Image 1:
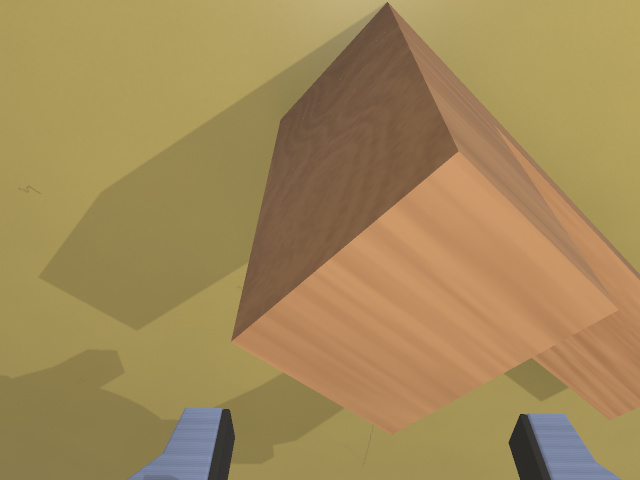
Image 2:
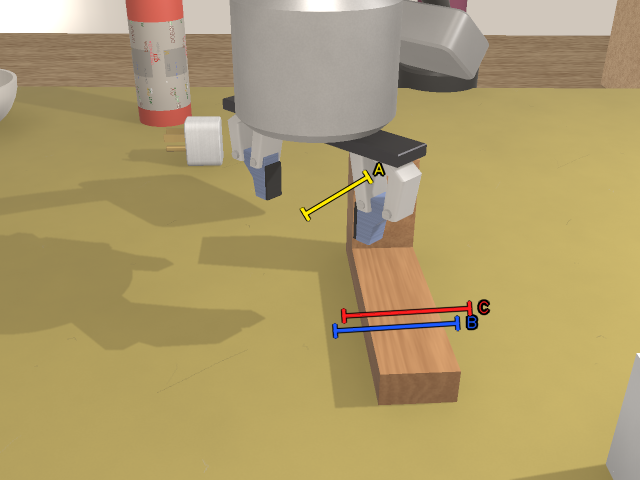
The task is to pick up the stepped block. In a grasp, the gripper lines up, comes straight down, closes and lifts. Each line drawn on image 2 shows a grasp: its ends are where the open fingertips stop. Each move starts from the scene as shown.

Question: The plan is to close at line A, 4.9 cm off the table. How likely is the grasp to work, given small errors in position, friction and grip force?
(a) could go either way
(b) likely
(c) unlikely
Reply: c

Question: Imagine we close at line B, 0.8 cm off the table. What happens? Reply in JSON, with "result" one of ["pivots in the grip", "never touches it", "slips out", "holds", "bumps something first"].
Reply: {"result": "holds"}
